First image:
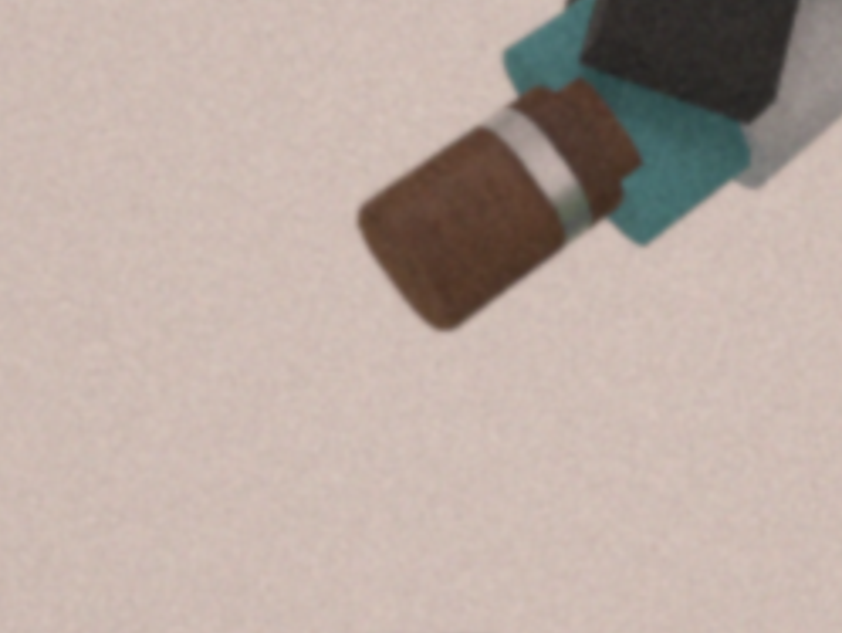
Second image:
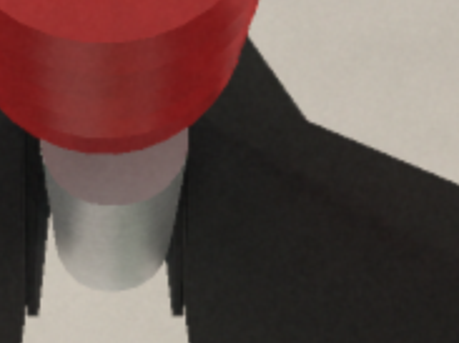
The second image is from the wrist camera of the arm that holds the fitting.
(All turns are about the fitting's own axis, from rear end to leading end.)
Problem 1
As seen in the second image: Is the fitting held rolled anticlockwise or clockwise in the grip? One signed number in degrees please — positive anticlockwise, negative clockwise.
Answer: +5
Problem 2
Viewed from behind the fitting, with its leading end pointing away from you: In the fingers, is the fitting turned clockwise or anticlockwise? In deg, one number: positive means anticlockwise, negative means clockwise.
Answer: +5
